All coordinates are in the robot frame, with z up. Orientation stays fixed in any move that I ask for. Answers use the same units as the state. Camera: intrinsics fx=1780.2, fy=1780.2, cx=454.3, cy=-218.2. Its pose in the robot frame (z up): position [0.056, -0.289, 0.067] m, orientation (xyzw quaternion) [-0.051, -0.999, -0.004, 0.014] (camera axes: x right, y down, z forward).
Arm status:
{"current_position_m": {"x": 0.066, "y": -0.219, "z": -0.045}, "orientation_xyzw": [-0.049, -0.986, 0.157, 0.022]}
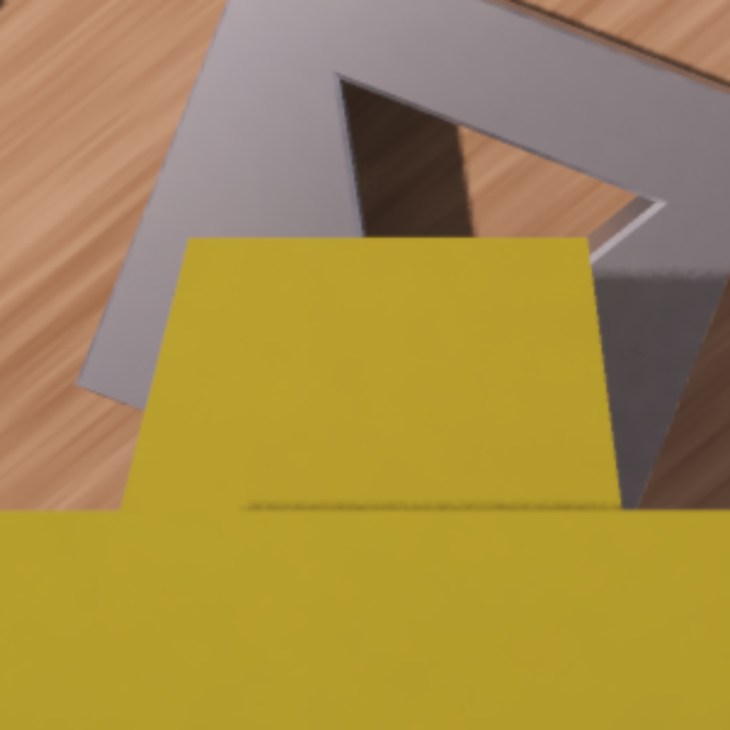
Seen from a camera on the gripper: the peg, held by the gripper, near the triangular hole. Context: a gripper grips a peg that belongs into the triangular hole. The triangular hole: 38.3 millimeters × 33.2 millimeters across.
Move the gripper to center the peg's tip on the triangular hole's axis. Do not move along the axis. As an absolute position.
{"x": 0.058, "y": -0.218, "z": -0.045}
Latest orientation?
[-0.049, -0.986, 0.157, 0.022]
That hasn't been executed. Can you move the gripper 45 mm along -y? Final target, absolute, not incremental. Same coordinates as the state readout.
{"x": 0.066, "y": -0.264, "z": -0.045}
